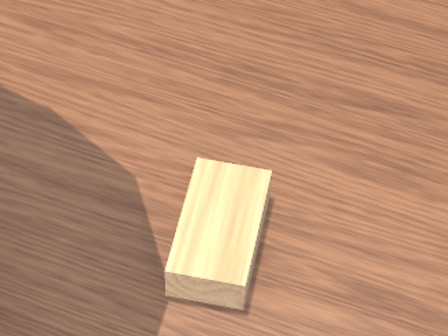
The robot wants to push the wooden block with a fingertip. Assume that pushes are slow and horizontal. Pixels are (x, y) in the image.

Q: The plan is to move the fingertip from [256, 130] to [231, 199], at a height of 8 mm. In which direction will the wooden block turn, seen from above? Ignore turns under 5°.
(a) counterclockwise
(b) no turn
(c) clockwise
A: b

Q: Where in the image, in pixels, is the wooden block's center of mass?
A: [219, 231]

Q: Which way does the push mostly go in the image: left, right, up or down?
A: down
